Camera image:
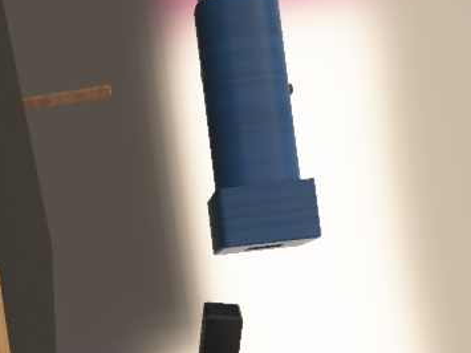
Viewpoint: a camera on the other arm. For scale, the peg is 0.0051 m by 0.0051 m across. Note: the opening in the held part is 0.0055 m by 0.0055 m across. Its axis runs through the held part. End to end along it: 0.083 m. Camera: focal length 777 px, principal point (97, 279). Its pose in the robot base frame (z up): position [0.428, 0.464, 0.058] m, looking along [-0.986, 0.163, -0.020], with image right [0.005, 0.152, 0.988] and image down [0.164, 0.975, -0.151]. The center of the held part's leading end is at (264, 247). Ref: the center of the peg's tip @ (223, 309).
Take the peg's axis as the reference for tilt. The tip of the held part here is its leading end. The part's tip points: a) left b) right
b
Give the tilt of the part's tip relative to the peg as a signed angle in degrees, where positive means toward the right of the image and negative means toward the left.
+13.6°
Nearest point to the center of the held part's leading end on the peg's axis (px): (227, 276)
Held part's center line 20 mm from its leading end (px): (248, 118)
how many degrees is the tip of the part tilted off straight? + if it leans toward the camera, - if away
+23.3°
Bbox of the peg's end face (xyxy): [203, 300, 243, 317]
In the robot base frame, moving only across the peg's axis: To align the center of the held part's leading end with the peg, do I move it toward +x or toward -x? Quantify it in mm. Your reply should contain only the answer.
12 mm +x
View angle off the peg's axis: 66.3°
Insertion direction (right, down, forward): [-0.04, 0.92, 0.38]
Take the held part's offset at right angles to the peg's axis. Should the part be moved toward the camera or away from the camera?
toward the camera
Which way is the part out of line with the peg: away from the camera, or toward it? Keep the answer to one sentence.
It is out of line away from the camera.
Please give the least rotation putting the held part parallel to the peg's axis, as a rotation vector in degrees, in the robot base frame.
[-9, 3, 25]
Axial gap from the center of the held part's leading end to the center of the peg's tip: 5 mm
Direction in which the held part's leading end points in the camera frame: [0.11, 0.99, -0.05]
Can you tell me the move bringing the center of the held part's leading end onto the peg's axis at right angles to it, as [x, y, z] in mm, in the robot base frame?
[12.3, 1.3, -8.0]
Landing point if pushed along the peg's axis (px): (260, 277)
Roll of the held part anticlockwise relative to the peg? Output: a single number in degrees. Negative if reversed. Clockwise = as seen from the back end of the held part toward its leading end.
1.7
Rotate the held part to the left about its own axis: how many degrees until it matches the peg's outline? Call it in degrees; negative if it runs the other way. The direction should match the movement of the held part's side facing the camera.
1.7
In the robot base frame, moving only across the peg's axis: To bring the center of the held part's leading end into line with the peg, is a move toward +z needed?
No
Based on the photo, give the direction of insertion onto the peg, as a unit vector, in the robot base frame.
[-0.22, 0.96, -0.19]
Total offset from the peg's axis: 15 mm
